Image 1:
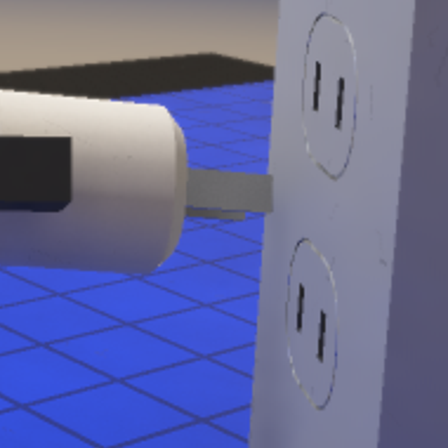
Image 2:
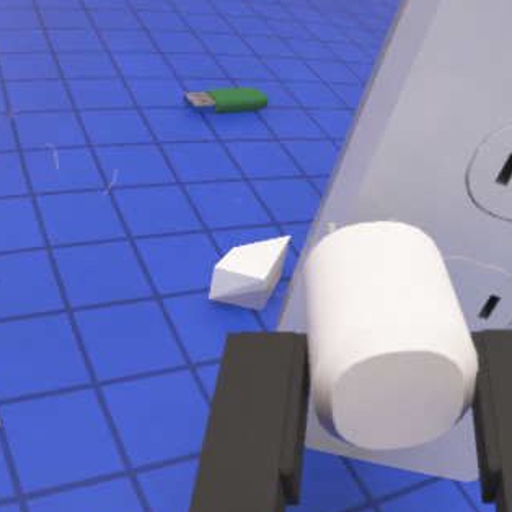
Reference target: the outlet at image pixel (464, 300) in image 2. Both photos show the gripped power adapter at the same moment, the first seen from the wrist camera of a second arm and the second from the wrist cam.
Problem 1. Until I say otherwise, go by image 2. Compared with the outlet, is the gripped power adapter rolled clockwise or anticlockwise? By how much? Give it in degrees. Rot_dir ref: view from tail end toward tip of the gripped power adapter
Anticlockwise, 21.6°
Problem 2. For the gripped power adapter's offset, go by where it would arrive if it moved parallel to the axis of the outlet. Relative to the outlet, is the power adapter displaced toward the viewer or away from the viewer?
Toward the viewer
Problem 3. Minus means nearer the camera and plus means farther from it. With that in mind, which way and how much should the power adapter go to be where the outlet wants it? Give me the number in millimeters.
+22.9 mm
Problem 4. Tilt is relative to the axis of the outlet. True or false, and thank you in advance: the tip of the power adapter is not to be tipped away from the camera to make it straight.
True
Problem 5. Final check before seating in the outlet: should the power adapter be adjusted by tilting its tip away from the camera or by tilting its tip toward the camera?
It should be adjusted by tilting its tip 2.1° toward the camera.
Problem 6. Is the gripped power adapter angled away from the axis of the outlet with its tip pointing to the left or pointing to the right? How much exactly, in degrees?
Left, 7.9°
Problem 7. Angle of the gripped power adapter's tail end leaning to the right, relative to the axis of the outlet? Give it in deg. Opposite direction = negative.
+7.9
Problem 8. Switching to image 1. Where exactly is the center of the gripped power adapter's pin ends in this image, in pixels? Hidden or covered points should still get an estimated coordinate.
(257, 199)
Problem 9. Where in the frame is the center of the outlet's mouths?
(310, 322)
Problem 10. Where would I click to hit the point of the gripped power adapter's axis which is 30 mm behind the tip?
(86, 184)
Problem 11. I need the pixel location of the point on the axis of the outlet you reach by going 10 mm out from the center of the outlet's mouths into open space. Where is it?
(246, 321)
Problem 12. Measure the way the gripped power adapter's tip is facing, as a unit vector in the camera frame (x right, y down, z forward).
[0.96, 0.10, 0.26]
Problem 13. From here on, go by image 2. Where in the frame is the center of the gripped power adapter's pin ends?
(362, 231)
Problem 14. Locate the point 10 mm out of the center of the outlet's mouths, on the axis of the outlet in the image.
(469, 329)
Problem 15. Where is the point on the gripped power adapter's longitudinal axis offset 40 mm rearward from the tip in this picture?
(389, 360)
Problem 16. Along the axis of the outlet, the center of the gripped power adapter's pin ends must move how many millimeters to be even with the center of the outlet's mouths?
2.3 mm
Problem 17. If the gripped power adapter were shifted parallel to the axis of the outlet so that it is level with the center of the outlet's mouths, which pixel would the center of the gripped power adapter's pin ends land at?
(362, 225)
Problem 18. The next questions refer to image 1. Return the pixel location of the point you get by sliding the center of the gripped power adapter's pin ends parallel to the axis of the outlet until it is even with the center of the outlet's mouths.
(271, 199)
